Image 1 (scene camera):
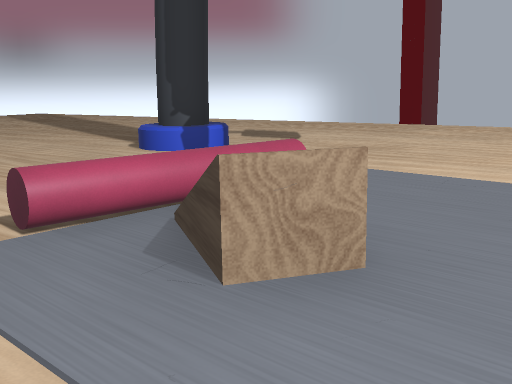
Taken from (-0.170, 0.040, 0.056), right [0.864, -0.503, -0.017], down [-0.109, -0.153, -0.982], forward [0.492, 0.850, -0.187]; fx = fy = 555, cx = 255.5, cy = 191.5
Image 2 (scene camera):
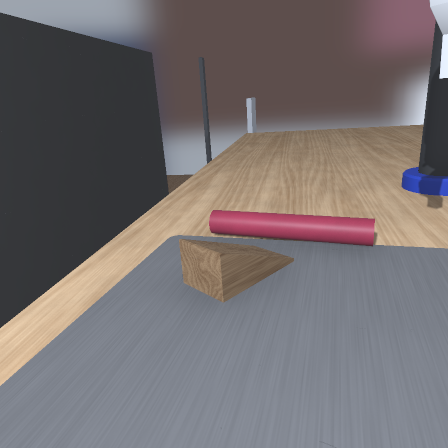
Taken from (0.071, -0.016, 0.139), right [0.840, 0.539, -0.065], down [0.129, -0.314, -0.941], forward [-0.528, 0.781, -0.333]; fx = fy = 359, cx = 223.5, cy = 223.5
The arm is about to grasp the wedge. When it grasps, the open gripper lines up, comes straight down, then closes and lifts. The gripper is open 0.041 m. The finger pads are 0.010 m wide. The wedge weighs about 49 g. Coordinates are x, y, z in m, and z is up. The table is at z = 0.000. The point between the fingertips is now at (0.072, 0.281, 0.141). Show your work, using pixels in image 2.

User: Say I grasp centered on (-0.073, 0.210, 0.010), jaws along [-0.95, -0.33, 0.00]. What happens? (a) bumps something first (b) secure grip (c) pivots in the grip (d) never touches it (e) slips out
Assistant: Open fingertips: (212, 260) and (260, 262)
Their height above the table: 0.010 m
Way in: a finger hits the wedge at (199, 240).
Answer: a
